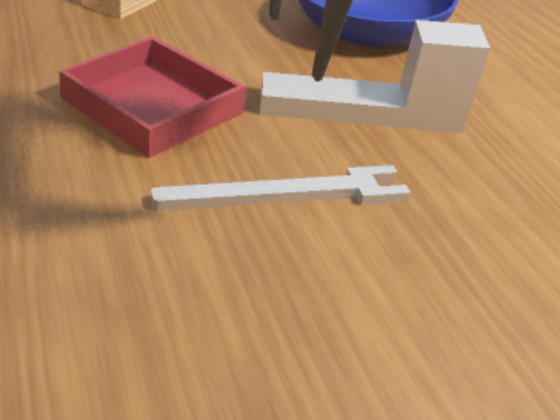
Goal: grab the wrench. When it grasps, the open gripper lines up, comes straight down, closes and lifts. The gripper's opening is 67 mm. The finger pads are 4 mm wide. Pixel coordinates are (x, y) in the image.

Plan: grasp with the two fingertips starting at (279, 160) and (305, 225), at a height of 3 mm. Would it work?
Yes
